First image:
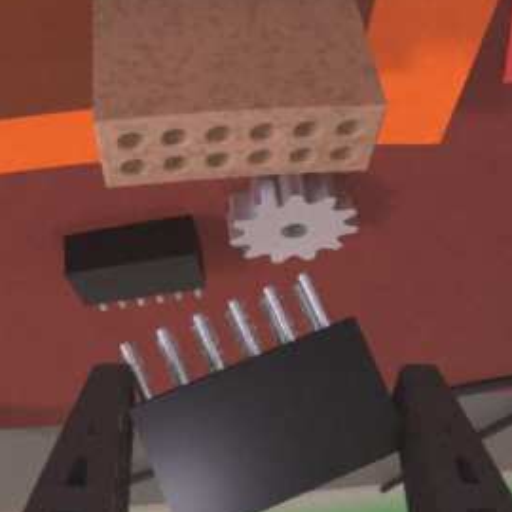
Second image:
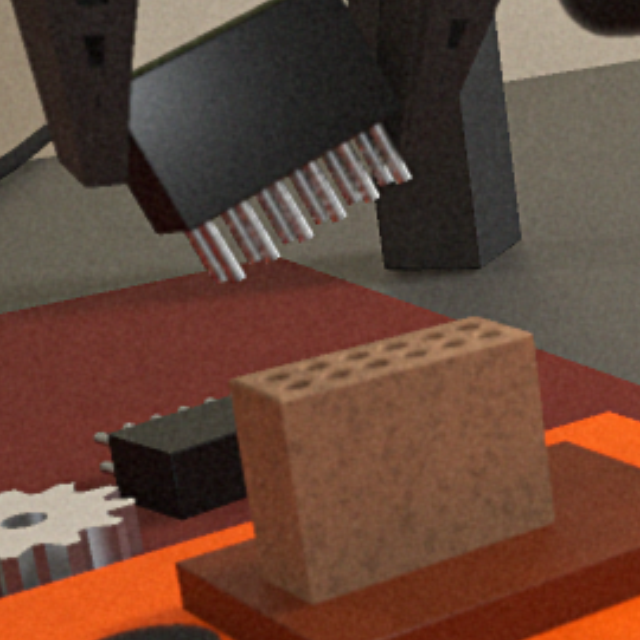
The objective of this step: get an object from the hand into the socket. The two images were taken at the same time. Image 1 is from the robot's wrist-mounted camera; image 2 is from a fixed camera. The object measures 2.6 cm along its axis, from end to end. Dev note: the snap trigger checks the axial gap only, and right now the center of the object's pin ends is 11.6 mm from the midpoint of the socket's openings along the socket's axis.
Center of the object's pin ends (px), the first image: (215, 313)
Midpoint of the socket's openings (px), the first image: (241, 147)
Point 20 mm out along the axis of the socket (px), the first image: (262, 298)
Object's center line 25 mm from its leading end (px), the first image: (289, 485)
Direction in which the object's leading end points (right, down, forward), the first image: [-0.39, -0.91, 0.12]
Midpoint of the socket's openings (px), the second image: (384, 354)
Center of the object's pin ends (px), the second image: (315, 229)
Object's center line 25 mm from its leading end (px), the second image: (211, 47)
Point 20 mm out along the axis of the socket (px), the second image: (360, 188)
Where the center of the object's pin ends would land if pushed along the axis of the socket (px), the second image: (328, 318)
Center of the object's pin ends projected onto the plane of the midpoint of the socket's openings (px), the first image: (208, 239)
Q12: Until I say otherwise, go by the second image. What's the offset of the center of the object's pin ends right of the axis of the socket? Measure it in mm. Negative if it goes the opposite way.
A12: -5.9
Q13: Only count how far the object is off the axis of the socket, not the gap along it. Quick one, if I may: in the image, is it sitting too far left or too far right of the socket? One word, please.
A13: left
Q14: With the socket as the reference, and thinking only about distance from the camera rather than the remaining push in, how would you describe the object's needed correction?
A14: Closer to the camera
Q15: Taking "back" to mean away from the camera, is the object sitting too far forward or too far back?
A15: too far back
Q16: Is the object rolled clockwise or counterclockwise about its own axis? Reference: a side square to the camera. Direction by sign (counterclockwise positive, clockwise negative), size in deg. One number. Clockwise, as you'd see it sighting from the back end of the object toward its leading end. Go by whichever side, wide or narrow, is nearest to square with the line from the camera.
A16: 22
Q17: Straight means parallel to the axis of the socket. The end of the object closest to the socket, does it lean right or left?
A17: It leans right.
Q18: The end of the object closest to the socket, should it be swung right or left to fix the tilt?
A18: It should be swung left.
